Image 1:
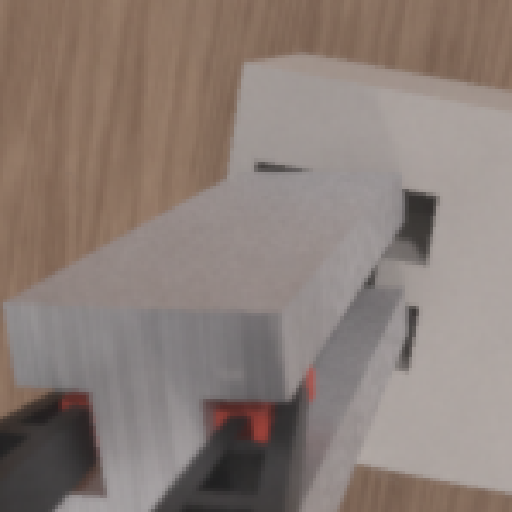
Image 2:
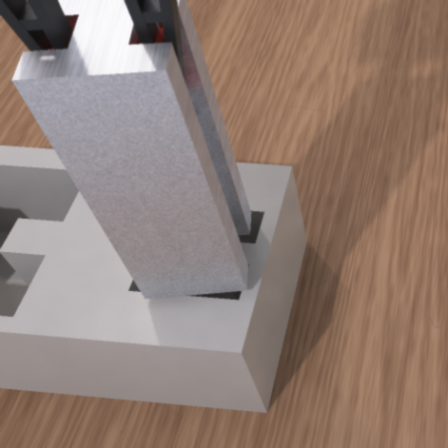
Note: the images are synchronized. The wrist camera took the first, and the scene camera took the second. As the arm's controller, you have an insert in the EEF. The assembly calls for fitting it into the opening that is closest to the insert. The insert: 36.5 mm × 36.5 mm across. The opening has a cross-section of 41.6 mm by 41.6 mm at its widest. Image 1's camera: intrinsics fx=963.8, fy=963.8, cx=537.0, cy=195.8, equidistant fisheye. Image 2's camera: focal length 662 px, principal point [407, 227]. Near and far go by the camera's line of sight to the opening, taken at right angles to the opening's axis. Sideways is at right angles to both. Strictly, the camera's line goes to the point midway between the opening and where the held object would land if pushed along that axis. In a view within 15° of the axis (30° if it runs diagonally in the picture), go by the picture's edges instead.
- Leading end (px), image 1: [322, 254]
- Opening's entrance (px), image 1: [332, 268]
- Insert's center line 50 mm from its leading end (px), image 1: [260, 324]
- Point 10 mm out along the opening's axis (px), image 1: [322, 280]
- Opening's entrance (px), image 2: [199, 249]
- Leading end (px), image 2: [200, 253]
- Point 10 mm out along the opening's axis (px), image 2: [192, 233]
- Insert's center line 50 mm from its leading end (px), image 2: [161, 163]
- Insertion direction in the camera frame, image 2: [0.00, 0.61, 0.79]
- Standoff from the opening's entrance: 2.4 mm
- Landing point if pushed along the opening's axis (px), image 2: [202, 257]
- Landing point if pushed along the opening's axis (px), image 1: [325, 251]
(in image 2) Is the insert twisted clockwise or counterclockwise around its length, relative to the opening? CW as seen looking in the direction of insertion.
Counterclockwise
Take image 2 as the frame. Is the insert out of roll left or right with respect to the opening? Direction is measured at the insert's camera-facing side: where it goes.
Right
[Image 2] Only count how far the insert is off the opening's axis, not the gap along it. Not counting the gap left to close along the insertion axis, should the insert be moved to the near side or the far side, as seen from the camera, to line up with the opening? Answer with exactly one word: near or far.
far
